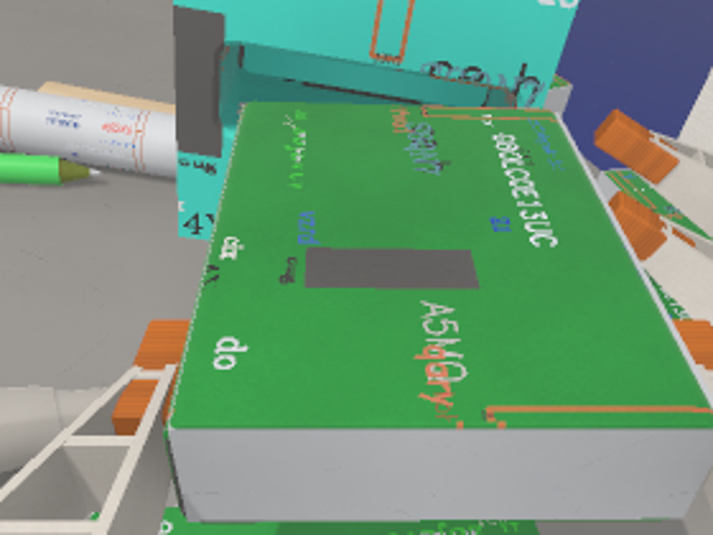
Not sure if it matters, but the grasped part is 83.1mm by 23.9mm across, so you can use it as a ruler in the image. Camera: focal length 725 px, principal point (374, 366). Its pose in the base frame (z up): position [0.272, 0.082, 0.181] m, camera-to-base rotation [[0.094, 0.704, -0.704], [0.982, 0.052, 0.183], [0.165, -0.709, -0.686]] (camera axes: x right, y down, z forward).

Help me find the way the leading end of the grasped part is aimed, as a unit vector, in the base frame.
[-1.00, 0.06, -0.04]
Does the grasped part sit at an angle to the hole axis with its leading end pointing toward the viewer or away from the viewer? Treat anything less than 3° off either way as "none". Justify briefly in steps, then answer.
Leading end at (398, 147)
50 mm back along its center line: (412, 249)
If it were straight, that would be at (402, 255)
The difference has a component of 5.8 px toward the viewer
At about 3.76 px/mm, that's 5.8 / 3.76 = 1.5 mm
Its rear end leans asin(1.5 / 50) = 2° that way, so its leading end points away from the viewer
=> none
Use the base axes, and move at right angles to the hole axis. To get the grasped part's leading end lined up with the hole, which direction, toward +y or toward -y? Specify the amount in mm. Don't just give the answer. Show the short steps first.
Move to the right ≈ -8.6 mm, along [0.10, 0.98, 0.18]
Move away from the viewer ≈ -1.1 mm, along [0.02, 0.18, -0.98]
y: -8.6 × 0.98 + -1.1 × 0.18 = -8.6 mm
=> -y, 8.6 mm
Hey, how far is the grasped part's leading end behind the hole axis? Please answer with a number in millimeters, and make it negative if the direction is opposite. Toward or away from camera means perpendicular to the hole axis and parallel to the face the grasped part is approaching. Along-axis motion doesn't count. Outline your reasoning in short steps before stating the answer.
Leading end at (398, 147), hole at (367, 113)
Gap along the axis ≈ 18.5 mm
Pushed straight in, it lands at (397, 117)
Its miss has a component of 3.7 px away from the viewer
Scale that way ≈ 3.33 px/mm
Offset = 3.7 / 3.33 = 1.1 mm
=> 1.1
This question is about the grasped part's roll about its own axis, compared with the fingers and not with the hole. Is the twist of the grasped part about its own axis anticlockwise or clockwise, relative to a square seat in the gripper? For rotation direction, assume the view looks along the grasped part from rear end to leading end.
Clockwise
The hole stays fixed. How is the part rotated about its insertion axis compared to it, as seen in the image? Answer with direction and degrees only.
counterclockwise 7 degrees
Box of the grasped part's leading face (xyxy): [240, 102, 557, 189]
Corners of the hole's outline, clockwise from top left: (219, 43), (522, 95), (496, 175), (218, 131)
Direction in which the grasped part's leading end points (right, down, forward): [-0.04, -0.67, 0.74]
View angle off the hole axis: 25°
